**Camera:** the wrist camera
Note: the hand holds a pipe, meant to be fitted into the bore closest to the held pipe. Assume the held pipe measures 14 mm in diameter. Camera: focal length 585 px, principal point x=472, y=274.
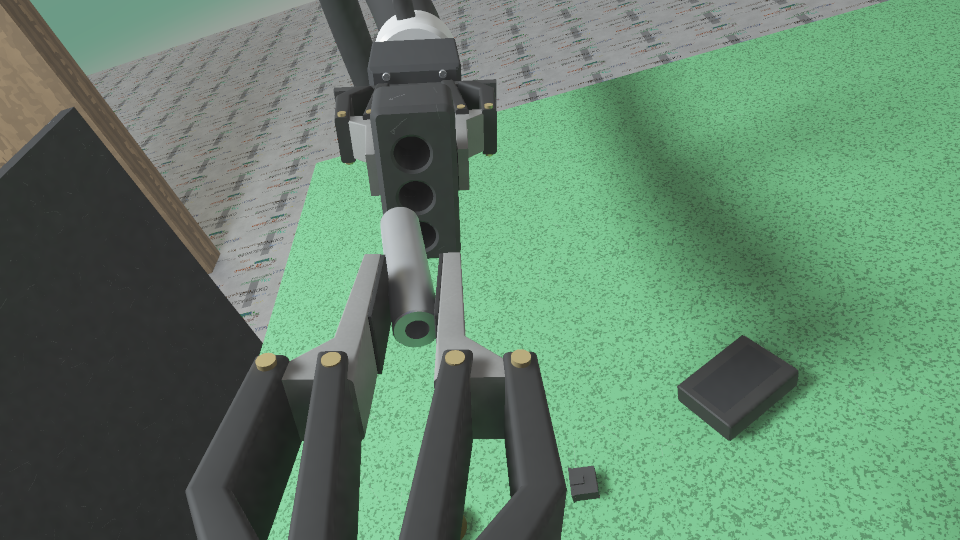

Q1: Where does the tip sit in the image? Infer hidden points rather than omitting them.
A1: x=399, y=223

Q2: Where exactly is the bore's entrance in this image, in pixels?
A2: x=411, y=154

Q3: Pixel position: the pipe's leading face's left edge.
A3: x=380, y=224

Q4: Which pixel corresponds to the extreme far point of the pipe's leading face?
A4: x=399, y=240

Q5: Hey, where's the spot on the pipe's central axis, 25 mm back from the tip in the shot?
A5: x=406, y=263

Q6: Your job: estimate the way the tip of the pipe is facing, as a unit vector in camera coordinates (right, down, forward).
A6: [-0.18, -0.58, 0.80]

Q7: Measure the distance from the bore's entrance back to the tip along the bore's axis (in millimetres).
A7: 58

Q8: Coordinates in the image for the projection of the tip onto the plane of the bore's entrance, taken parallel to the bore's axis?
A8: x=401, y=155

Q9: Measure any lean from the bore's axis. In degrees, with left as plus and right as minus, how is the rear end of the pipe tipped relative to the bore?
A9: -6°

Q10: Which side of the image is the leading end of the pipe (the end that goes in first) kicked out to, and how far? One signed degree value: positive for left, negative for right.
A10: 6°

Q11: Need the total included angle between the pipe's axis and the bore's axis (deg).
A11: 6

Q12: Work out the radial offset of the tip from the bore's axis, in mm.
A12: 4
